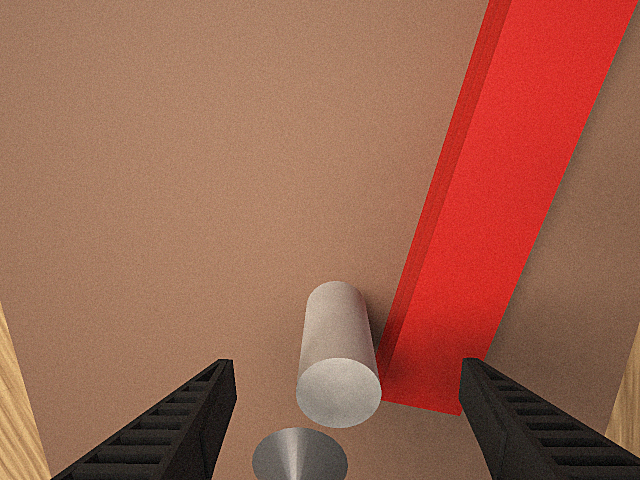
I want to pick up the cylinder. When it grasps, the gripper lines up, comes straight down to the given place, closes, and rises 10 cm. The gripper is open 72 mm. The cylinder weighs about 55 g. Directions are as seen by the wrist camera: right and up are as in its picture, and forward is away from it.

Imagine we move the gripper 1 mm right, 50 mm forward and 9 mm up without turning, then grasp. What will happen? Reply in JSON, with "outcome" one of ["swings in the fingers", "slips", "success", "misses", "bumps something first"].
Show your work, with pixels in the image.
Open fingertips: (262, 318) and (421, 317)
Their height above the table: 39 mm
Way in: clear.
The fingers overlap it by 30 mm from their tips.
Width at the pads: 29 mm
Once gripped, the pads press on it about 15° from head-on.
Weight: about 55 g
Center of mass: (337, 343), 14 mm horizontally from the middle of where it's gripped
The pads can hold that.
Answer: {"outcome": "success"}

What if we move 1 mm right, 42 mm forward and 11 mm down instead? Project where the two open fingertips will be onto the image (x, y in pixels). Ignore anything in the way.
(258, 368) and (425, 367)

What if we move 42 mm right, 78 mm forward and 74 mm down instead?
(347, 464) and (485, 464)
